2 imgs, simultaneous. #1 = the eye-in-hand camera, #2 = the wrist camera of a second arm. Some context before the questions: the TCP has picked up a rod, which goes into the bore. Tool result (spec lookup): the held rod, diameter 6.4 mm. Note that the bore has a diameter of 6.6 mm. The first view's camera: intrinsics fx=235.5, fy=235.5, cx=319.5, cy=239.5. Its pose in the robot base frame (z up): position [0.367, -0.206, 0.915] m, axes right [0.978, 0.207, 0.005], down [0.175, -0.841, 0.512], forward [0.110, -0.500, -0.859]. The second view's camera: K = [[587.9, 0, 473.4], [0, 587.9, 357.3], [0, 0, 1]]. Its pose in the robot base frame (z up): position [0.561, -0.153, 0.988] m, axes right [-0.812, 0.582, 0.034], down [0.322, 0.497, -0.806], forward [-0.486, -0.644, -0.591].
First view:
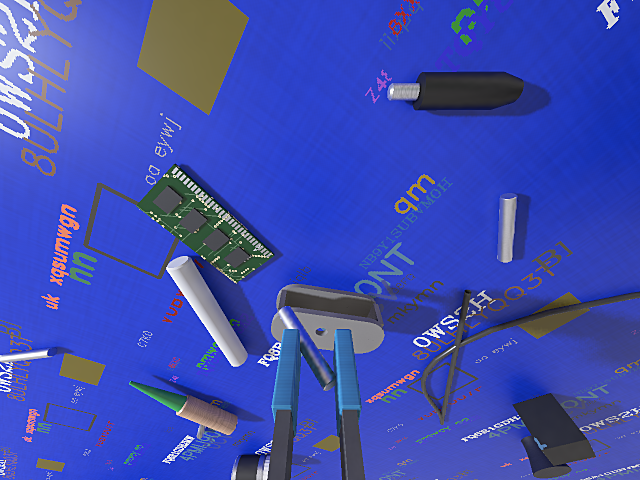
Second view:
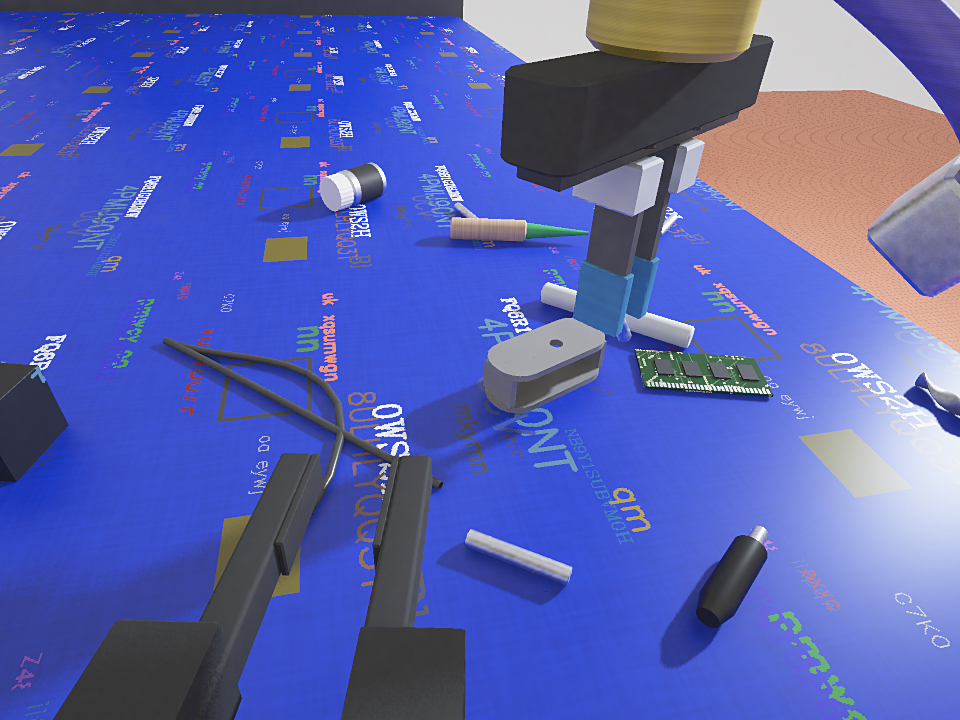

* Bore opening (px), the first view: (321, 331)
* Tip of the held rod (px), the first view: (284, 310)
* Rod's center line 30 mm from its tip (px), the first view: (319, 365)
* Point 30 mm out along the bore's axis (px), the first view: (322, 389)
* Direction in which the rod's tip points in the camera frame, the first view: [-0.54, -0.51, 0.67]
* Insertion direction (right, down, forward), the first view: [0.00, -0.51, 0.86]
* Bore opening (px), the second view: (556, 343)
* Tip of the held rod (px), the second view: (624, 336)
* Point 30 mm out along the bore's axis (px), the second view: (564, 288)
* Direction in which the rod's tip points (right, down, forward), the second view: [0.41, 0.49, 0.77]
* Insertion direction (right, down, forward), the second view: [-0.03, 0.81, 0.59]
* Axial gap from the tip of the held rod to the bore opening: 8 mm
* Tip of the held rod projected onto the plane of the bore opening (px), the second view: (621, 350)
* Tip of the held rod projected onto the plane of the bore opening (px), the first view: (286, 298)

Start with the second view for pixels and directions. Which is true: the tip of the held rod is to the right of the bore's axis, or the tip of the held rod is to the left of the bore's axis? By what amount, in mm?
Right, 30 mm

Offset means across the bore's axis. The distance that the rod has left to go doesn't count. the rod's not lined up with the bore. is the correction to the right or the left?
to the left

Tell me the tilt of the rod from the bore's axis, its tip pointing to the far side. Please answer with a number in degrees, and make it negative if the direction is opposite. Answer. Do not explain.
27.5

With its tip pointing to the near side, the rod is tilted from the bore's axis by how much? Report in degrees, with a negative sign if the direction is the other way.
-27.5

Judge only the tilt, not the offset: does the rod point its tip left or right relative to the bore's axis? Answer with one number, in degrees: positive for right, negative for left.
19.6

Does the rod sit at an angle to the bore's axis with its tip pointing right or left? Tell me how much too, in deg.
Right, 19.6 degrees

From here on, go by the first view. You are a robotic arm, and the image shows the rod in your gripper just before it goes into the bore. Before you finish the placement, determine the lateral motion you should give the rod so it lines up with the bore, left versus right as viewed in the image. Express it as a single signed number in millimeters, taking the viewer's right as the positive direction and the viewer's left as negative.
+19 mm

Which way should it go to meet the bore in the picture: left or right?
Right
